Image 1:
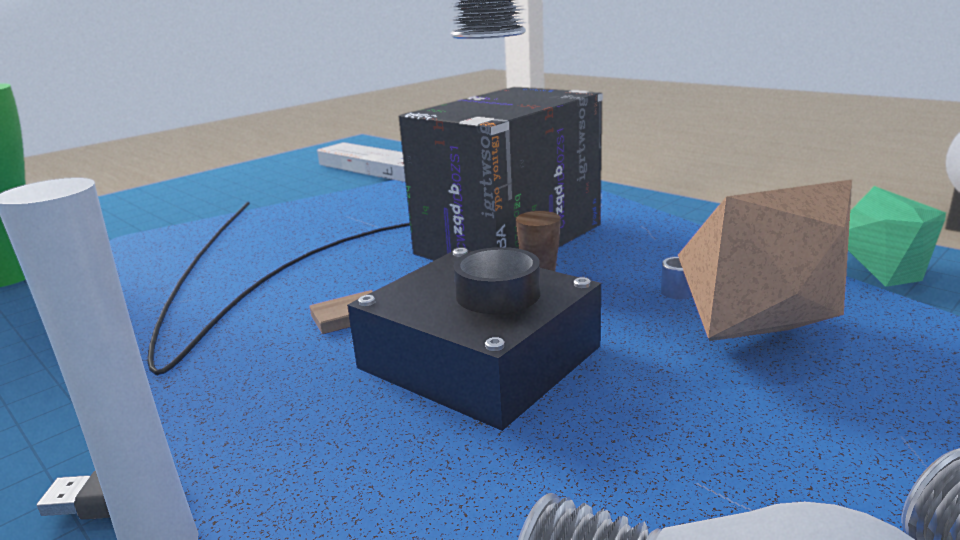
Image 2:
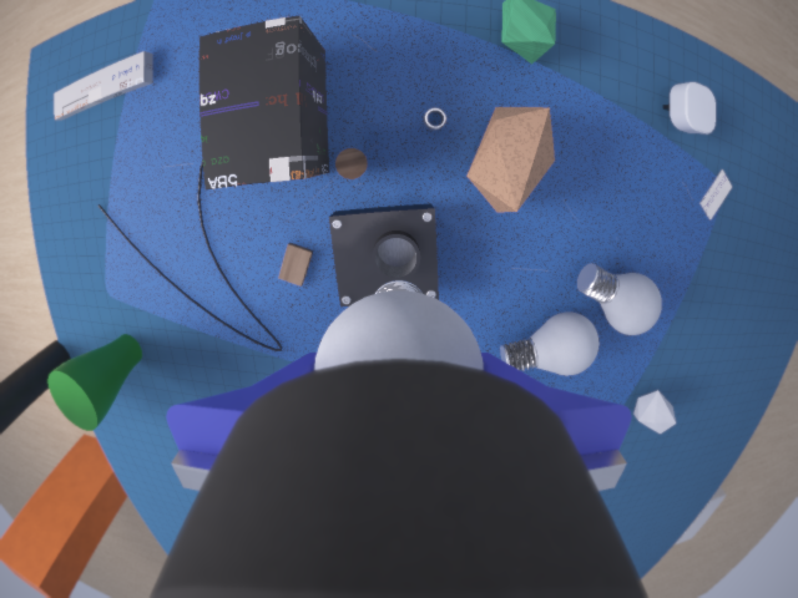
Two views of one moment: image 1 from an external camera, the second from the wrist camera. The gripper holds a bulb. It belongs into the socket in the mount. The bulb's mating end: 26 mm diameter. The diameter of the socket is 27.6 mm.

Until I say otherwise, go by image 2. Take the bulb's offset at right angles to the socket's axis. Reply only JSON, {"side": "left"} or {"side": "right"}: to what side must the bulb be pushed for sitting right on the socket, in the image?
{"side": "left"}

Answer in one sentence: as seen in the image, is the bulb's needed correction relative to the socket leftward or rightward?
Its needed correction is leftward.

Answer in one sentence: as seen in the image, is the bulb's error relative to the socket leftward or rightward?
Its error is rightward.
